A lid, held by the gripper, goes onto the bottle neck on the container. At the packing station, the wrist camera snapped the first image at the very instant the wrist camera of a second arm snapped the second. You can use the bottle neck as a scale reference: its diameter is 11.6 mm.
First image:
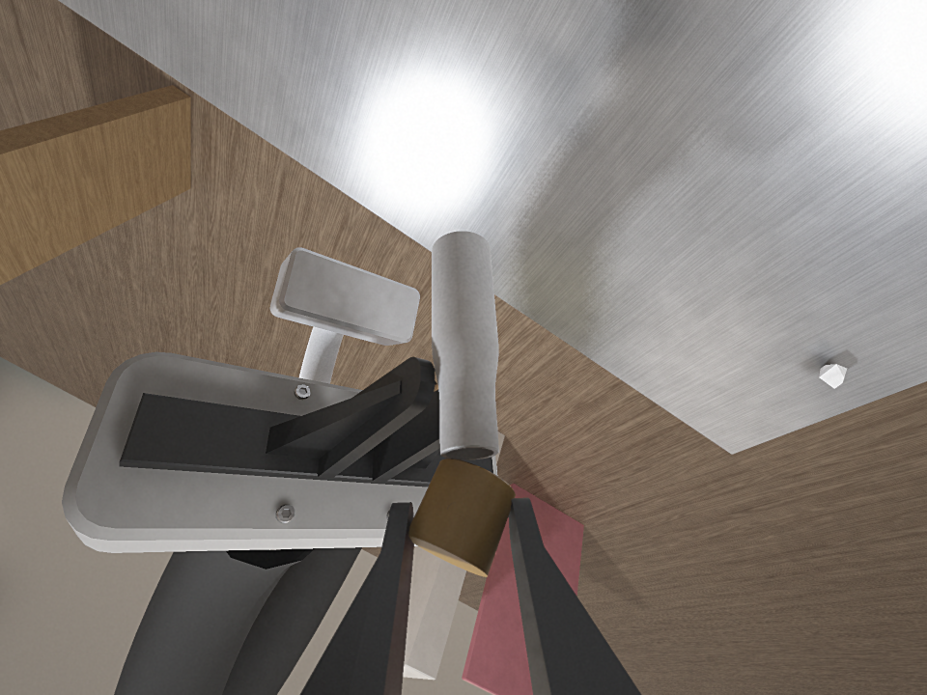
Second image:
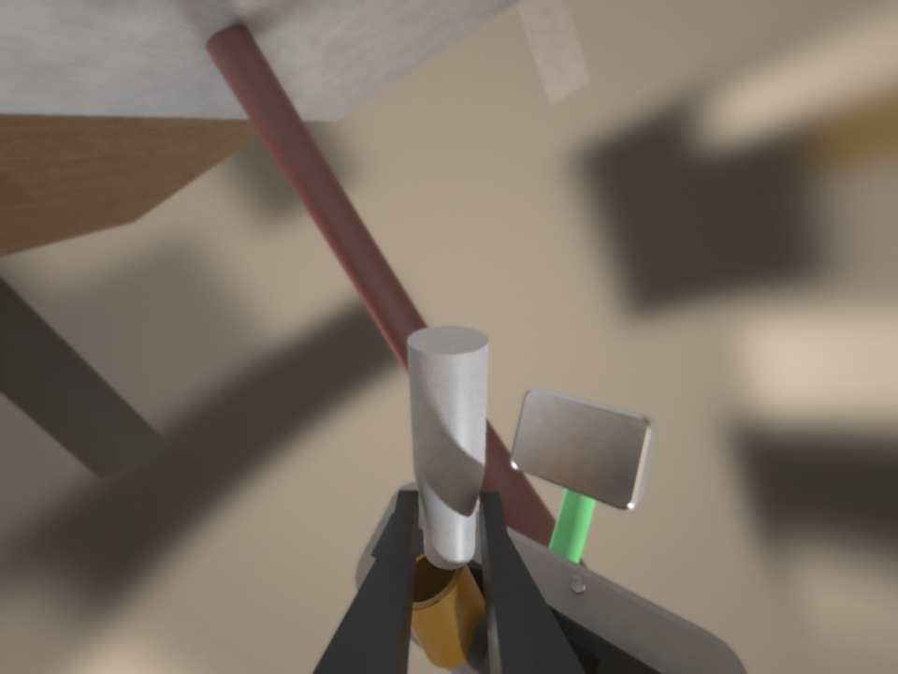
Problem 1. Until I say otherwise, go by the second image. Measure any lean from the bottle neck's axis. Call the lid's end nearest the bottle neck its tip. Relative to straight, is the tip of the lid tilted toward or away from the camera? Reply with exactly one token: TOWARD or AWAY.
AWAY
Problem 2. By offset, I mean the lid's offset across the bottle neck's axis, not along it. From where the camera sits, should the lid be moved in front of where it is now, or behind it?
behind
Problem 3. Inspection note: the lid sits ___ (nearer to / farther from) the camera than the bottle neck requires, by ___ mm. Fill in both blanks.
Nearer to, 3.8 mm
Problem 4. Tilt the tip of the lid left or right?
Right
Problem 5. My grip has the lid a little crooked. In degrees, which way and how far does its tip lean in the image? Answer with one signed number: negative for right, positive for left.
23°
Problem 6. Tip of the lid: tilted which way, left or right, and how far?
23° to the left
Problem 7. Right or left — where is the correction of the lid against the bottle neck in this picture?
Right
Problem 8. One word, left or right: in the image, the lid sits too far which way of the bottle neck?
left
